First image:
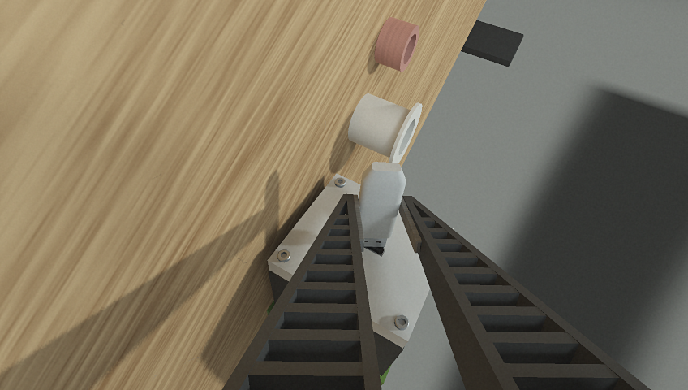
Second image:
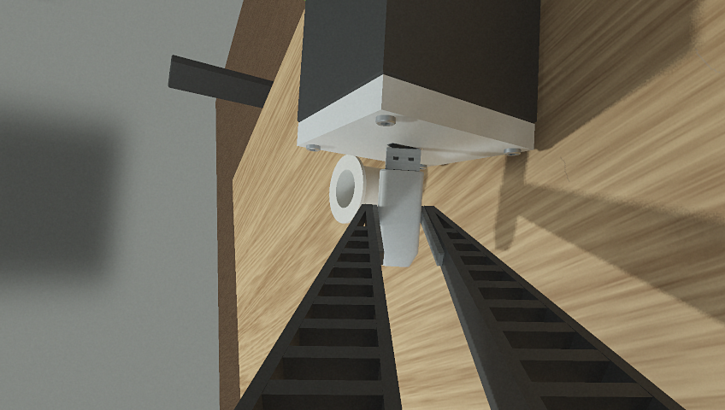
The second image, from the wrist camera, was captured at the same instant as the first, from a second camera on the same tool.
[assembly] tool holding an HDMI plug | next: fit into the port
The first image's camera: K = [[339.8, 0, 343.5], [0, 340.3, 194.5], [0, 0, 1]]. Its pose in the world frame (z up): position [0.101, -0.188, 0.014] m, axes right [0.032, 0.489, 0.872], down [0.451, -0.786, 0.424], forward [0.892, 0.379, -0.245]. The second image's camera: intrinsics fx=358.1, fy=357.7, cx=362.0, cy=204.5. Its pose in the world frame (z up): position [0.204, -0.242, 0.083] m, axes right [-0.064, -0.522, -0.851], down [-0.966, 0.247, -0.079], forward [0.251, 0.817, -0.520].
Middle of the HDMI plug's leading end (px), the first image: (370, 243)
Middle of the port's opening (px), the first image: (370, 244)
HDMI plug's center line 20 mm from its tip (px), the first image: (376, 215)
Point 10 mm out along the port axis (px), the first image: (373, 233)
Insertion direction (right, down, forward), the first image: [-0.08, 0.62, 0.78]
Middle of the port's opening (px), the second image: (403, 147)
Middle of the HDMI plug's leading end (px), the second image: (403, 148)
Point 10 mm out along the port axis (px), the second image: (402, 171)
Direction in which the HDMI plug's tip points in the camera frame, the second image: [0.06, -1.00, -0.08]
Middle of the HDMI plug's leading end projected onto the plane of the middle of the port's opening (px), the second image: (403, 147)
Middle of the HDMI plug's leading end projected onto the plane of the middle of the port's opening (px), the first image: (370, 243)
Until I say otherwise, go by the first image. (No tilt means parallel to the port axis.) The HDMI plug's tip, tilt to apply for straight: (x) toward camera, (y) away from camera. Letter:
y
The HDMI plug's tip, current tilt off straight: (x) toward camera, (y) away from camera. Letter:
x
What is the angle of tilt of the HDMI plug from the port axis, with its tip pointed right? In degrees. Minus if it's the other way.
2
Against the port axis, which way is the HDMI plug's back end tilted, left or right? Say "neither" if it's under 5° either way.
neither
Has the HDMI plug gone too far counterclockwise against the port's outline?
Yes
